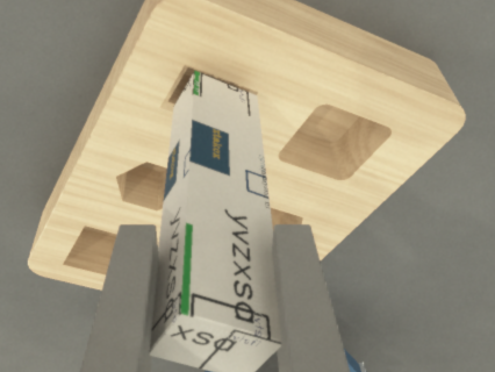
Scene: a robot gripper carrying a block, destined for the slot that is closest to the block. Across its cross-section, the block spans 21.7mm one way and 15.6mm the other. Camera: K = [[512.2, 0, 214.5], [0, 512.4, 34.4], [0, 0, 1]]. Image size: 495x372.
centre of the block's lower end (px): [215, 100]
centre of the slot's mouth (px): [208, 99]
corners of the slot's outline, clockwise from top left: [187, 71], [250, 94], [227, 126], [167, 105]
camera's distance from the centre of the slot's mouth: 17.0 cm
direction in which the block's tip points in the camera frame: [0.00, -0.51, 0.86]
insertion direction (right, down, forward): [-0.01, -0.57, 0.82]
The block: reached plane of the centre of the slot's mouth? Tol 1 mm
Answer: no
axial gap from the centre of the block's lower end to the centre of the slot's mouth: 5 mm
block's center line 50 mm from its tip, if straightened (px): [218, 244]
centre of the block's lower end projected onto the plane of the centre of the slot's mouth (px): [215, 89]
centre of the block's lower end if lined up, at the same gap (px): [208, 111]
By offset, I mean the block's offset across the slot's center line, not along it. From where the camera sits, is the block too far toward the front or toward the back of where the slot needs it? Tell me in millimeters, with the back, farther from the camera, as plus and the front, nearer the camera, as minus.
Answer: -5 mm
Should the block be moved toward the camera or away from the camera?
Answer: away from the camera
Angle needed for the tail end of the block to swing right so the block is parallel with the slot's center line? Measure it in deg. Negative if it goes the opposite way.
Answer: 0.8
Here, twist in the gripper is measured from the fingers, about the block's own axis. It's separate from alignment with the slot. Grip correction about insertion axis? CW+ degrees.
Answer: -26.6°
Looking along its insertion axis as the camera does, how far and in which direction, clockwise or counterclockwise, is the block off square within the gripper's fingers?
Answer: It's 26.6° clockwise off square in the fingers.
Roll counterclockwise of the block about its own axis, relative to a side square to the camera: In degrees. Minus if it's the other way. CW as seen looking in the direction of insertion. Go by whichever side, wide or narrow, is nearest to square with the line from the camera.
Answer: -26.6
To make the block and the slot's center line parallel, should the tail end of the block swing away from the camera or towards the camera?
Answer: away
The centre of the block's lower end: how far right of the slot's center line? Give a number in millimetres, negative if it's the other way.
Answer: 2
